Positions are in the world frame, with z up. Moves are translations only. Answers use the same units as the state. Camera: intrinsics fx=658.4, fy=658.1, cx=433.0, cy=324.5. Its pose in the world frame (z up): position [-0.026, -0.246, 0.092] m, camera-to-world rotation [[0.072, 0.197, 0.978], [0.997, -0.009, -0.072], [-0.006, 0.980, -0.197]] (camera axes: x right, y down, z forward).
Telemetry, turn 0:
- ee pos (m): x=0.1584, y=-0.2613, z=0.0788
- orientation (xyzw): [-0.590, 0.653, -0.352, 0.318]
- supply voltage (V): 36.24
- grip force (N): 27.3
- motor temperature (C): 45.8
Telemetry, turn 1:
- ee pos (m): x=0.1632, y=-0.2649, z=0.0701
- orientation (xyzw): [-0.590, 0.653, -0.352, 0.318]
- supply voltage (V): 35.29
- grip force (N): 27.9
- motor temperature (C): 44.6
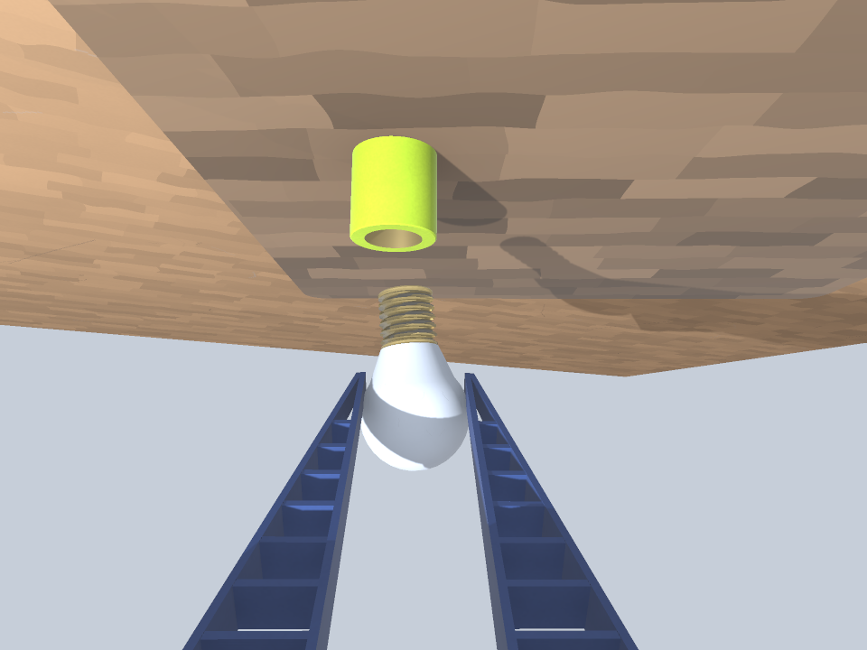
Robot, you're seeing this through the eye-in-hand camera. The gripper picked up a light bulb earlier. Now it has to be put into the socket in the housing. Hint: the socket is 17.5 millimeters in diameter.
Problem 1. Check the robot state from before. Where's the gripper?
x=0.1632, y=-0.2649, z=0.0701

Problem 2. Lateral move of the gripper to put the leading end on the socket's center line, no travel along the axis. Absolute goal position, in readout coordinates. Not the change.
x=0.1626, y=-0.2687, z=0.0701

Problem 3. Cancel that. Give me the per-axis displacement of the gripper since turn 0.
x=0.0048, y=-0.0036, z=-0.0087
